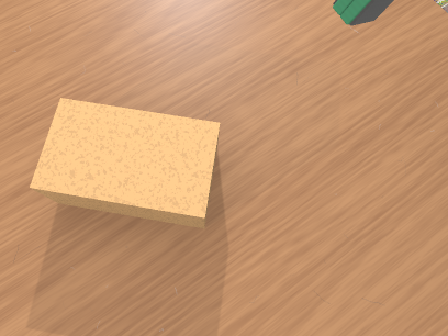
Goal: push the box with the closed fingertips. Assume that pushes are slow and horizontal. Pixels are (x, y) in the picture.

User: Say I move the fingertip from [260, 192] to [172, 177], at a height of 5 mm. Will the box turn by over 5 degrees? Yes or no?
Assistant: No

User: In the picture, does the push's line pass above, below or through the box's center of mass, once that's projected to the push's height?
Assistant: Through it

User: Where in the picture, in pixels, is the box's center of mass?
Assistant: [134, 165]

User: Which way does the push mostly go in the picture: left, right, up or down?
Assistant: left
